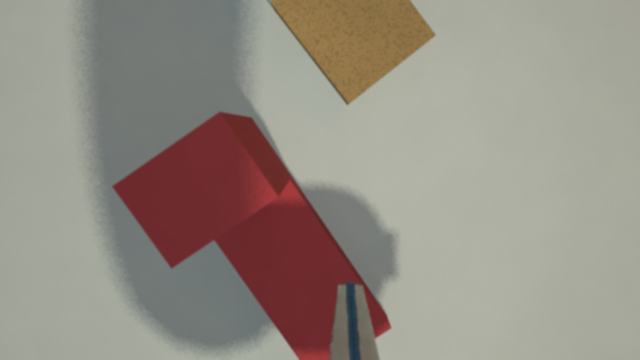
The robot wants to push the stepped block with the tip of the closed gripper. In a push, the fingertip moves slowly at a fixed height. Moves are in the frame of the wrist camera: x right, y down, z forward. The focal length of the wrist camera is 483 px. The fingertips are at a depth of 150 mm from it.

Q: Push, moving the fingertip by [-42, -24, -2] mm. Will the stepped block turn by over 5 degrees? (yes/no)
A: no

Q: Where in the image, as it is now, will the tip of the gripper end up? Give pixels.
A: [211, 218]

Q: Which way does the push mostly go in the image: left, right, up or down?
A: left

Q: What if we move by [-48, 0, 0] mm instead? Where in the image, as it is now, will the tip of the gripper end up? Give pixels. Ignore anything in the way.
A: [193, 295]
